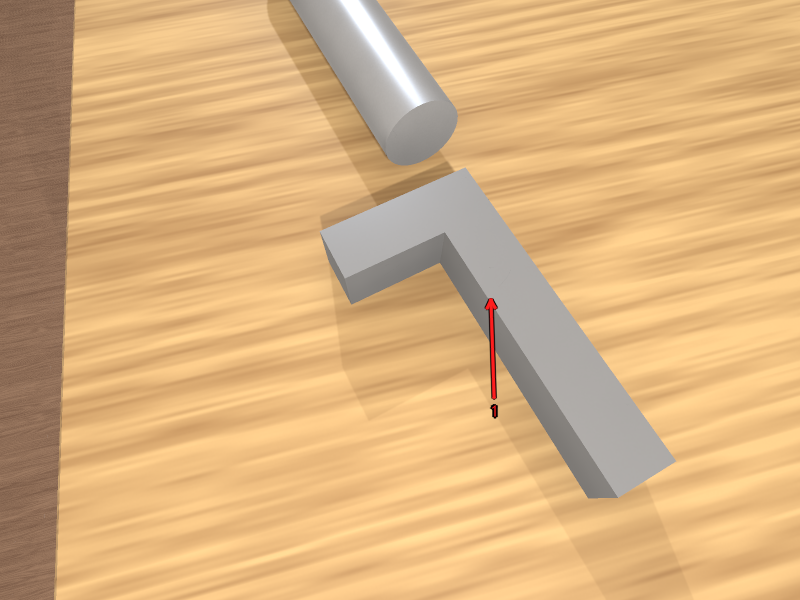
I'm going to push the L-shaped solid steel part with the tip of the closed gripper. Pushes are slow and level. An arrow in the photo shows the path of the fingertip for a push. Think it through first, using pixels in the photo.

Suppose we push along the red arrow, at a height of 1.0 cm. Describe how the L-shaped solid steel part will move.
Center of mass: [486, 301]
Path: [494, 397] to [490, 300]
Looking along the push, its line passes 0.2 cm right of the center of mass.
The fingertip meets that side 60° from head-on, so it slides along it, and the force ends up right of the center of mass.
That turns it counterclockwise.
Answer: It slides, and turns counterclockwise by about 10° (seen from above).
